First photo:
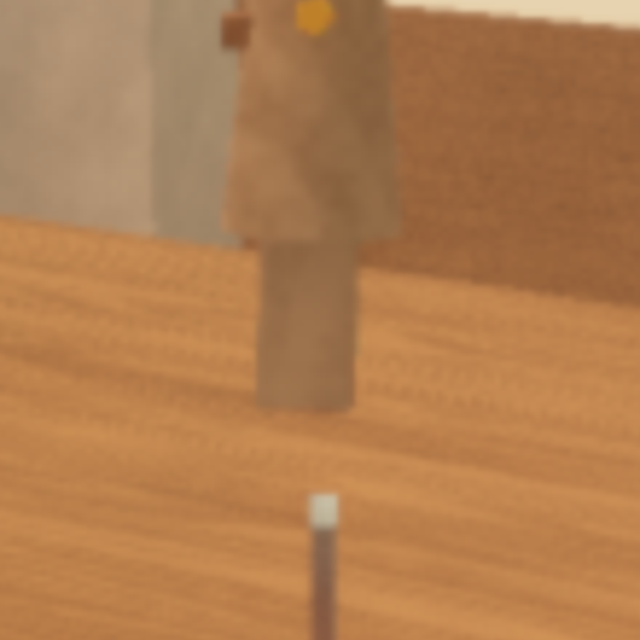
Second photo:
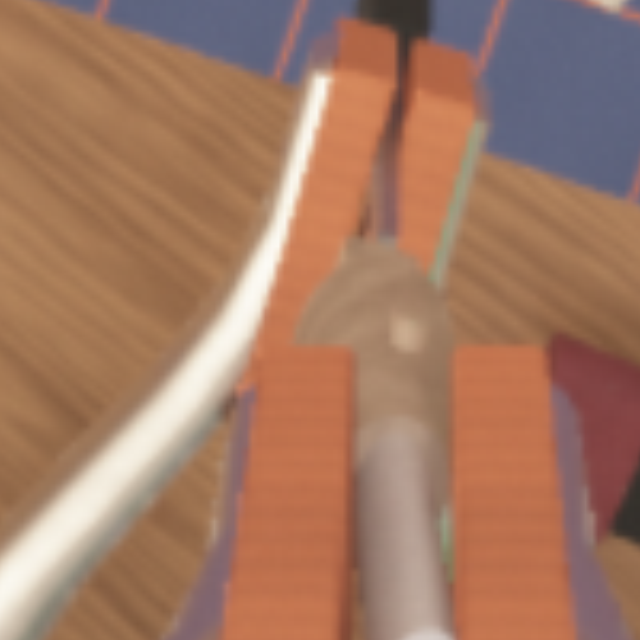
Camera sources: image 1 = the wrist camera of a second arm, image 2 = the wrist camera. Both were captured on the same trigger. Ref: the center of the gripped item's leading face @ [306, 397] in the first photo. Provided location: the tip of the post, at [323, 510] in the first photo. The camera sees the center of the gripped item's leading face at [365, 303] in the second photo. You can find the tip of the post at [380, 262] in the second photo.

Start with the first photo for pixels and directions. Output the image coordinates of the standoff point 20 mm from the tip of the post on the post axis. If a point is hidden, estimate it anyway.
[323, 237]

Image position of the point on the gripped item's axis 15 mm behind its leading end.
[312, 185]

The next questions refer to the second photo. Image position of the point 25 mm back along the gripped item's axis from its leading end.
[380, 411]

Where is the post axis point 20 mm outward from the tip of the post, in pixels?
[375, 376]

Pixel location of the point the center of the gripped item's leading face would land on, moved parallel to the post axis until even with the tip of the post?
[368, 259]

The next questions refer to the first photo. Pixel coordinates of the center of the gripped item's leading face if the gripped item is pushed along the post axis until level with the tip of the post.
[306, 511]

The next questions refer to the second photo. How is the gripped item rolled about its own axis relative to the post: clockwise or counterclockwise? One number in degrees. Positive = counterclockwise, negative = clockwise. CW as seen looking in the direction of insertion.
-1

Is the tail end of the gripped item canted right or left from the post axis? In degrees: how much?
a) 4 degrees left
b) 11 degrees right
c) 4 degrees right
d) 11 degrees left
c

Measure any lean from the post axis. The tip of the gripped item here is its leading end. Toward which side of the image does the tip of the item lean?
Left

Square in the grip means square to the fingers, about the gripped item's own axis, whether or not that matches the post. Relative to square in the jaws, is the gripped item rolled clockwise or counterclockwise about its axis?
clockwise

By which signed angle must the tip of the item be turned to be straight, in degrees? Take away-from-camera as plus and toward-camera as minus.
-9°

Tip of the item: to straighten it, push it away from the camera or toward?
Toward

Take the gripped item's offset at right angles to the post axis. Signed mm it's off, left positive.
1.2 mm
